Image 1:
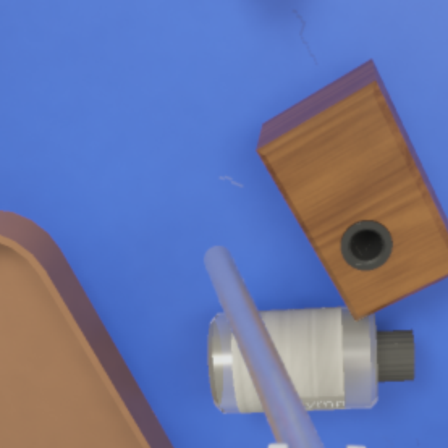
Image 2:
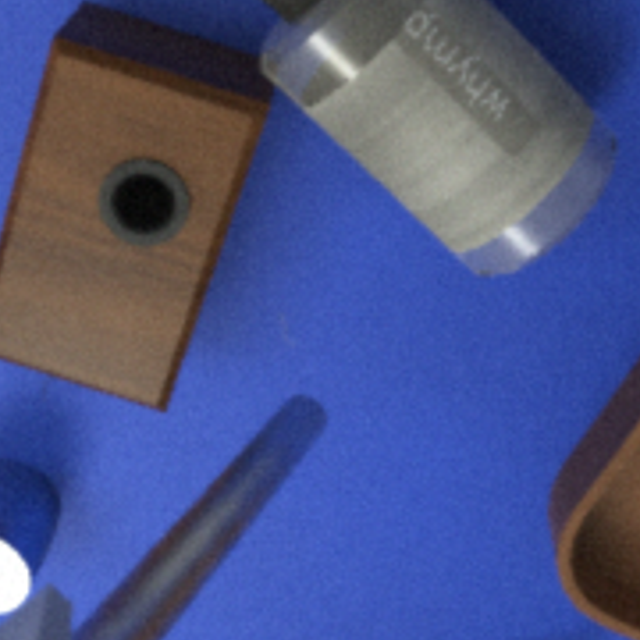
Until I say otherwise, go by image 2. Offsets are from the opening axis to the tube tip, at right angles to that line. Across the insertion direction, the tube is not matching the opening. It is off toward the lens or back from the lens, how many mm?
Back from the lens, 24.3 mm.
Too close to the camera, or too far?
Too far.
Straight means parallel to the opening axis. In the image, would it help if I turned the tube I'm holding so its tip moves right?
No
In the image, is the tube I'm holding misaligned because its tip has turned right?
Yes
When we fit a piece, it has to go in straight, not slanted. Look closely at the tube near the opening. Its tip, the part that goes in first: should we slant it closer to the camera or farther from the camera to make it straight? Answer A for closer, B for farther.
A
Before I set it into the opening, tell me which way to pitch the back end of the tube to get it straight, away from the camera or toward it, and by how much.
Away from the camera by 10°
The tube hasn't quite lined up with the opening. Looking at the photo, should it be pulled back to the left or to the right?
It should be pulled back to the left.
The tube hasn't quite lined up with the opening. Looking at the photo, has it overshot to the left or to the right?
It has overshot to the right.
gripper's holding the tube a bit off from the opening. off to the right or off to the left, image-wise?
to the right
